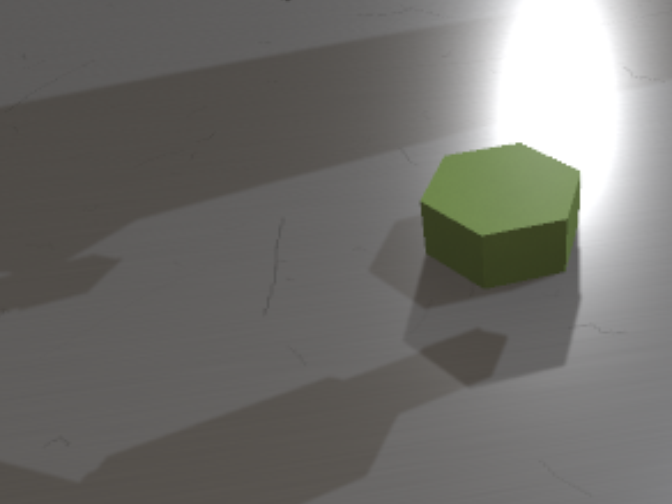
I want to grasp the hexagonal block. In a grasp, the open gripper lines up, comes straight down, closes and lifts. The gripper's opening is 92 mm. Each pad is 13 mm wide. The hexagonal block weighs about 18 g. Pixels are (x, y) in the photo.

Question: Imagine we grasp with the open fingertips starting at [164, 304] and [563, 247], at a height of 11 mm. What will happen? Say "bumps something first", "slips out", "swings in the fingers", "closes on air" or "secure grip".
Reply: bumps something first
